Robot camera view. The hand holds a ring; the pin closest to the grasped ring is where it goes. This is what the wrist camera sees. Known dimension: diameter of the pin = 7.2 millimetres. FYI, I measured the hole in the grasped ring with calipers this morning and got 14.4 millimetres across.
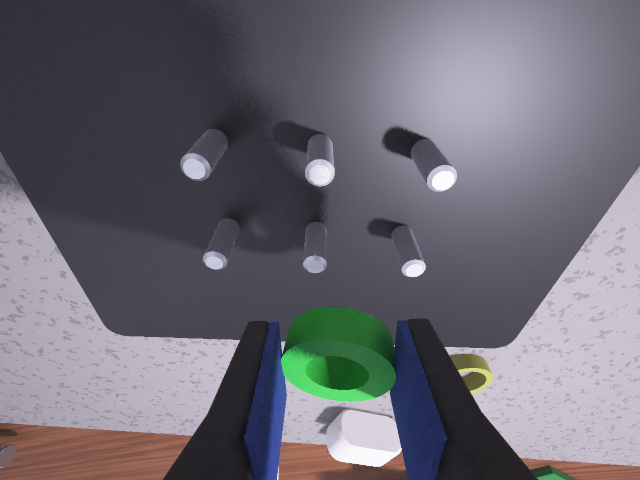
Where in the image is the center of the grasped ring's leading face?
[339, 340]

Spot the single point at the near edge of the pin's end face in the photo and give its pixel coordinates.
[314, 260]

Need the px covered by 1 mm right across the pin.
3.3

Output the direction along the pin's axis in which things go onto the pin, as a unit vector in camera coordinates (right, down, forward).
[0.01, -0.61, 0.80]

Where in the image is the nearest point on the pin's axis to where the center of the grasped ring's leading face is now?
[313, 332]

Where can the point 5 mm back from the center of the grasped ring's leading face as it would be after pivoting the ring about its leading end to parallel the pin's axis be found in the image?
[340, 358]

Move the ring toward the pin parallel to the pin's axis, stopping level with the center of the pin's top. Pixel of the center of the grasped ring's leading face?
[336, 274]

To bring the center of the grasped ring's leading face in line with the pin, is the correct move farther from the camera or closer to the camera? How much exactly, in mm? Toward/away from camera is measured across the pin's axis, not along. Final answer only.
3.1 mm closer

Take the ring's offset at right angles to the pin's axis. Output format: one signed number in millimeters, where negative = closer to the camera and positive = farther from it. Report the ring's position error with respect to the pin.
3.1

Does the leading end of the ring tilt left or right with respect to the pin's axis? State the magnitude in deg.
7° right

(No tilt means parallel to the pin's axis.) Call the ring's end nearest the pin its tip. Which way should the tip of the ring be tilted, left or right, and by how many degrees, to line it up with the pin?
Left, 7 degrees
